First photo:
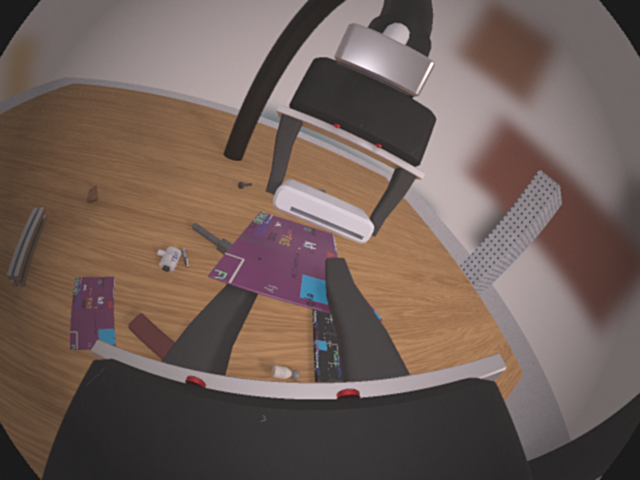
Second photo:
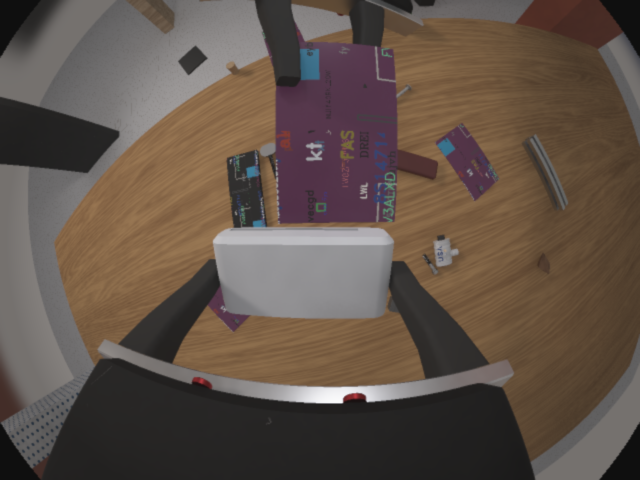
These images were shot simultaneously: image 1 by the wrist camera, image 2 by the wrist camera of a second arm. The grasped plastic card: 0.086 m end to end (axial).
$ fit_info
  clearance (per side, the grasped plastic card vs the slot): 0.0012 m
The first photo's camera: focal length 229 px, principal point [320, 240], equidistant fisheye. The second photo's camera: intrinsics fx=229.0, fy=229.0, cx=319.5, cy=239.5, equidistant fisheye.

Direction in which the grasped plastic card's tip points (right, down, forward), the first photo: [-0.01, -0.38, 0.92]
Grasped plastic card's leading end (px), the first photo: [297, 223]
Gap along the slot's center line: 0.1 cm
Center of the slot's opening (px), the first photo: [327, 223]
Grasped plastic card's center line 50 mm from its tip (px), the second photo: [338, 111]
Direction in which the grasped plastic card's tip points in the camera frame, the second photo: [0.01, 0.95, 0.30]
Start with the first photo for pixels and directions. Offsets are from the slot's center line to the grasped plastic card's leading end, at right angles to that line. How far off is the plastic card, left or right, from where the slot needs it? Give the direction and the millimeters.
21 mm left
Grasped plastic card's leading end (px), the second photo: [338, 222]
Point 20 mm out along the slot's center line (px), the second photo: [290, 181]
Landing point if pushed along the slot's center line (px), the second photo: [338, 224]
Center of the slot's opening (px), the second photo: [291, 229]
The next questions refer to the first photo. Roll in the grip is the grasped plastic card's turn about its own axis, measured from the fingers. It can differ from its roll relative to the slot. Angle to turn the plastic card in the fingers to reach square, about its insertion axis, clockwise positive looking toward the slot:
-19°
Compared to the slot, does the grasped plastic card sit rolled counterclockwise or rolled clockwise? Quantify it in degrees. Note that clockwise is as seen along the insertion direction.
Counterclockwise, 5°
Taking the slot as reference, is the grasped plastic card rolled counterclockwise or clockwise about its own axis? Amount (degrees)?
Counterclockwise, 5°
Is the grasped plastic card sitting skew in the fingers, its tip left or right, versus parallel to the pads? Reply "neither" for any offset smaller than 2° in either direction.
neither
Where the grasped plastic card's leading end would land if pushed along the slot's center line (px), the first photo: [297, 222]
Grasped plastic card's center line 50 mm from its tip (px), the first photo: [288, 254]
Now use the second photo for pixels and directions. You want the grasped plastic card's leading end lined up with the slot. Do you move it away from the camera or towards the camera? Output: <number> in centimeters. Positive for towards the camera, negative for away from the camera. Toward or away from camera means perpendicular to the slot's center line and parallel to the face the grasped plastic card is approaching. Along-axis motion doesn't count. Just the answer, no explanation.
+0.7
